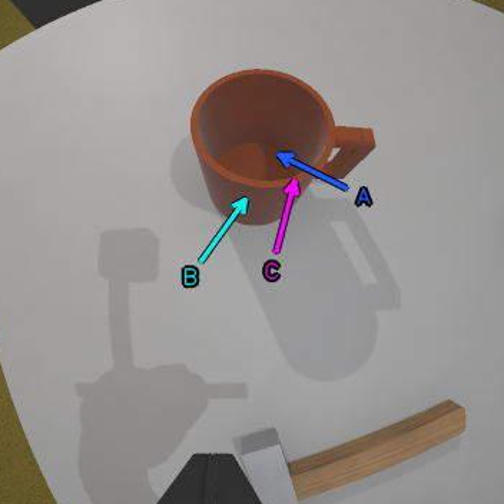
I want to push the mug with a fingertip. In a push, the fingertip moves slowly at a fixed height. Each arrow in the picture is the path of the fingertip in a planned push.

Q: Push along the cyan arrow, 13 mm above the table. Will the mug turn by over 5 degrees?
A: No.
